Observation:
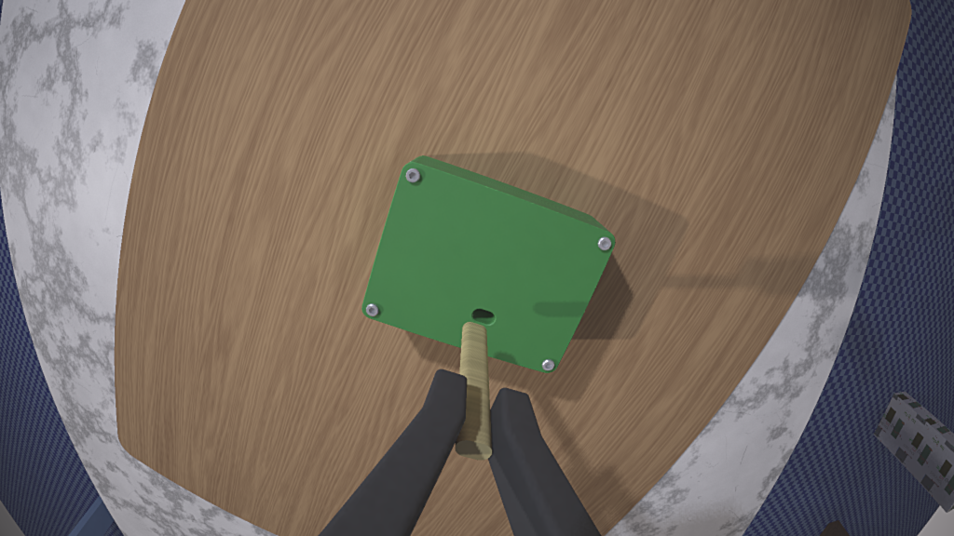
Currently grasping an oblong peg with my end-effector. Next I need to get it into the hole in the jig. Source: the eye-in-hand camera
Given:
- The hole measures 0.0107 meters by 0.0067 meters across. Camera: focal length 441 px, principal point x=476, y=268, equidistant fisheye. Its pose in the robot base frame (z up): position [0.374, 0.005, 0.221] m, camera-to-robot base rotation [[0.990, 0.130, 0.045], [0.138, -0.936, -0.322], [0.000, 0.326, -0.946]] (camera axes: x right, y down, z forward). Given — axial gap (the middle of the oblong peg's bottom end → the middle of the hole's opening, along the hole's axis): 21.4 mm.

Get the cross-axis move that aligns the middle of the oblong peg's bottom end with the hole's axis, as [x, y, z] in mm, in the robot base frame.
[4.6, -3.5, 0.0]
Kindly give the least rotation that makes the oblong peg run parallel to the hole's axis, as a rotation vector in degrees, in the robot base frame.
[0, 0, 0]
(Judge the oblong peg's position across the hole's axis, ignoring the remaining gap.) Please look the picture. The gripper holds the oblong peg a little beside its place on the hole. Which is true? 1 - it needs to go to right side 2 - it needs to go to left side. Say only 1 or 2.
1
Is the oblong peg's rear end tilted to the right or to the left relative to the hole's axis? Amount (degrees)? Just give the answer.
0 deg
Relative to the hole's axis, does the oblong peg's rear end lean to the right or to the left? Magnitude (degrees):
0 deg
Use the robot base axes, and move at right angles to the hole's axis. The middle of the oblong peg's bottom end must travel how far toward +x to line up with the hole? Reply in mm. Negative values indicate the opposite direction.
5
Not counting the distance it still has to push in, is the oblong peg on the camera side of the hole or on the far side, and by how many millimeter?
On the camera side, 4 mm.
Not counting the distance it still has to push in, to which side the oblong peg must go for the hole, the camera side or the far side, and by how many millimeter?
To the far side, 4 mm.
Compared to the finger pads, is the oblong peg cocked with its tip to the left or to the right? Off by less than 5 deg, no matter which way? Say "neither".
neither
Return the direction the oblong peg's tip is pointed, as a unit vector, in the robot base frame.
[0.00, 0.00, -1.00]
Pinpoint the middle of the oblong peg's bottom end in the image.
x=474, y=330
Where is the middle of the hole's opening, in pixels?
x=483, y=317
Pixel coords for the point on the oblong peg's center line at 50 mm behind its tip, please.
x=473, y=401
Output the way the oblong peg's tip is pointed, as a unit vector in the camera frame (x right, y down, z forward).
[0.00, -0.33, 0.95]
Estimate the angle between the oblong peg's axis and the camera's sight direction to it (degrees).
27 deg
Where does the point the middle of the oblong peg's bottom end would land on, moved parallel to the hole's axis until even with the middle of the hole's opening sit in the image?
x=474, y=309
